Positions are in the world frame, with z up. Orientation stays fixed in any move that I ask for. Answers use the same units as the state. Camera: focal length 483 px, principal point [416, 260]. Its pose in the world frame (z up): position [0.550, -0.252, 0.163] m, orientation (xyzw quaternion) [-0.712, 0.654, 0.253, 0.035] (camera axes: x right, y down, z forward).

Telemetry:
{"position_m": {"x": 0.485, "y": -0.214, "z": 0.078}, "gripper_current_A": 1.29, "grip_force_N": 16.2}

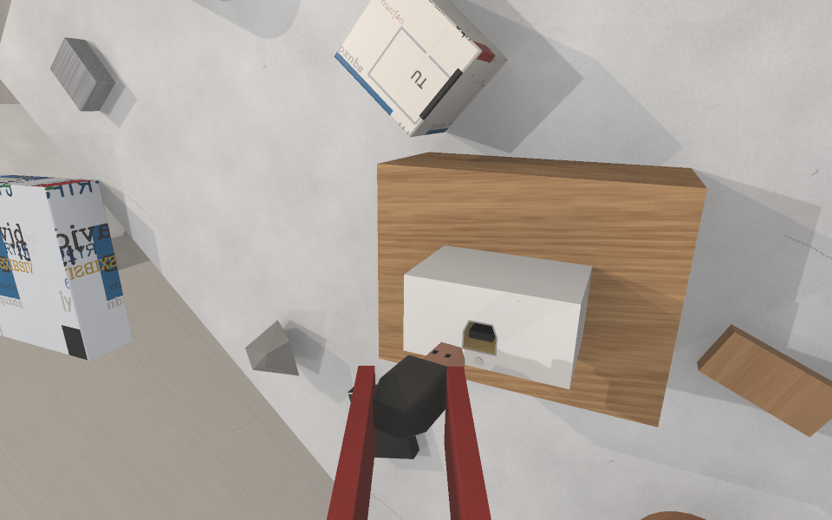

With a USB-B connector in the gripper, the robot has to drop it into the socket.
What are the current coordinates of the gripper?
{"x": 0.485, "y": -0.214, "z": 0.078}
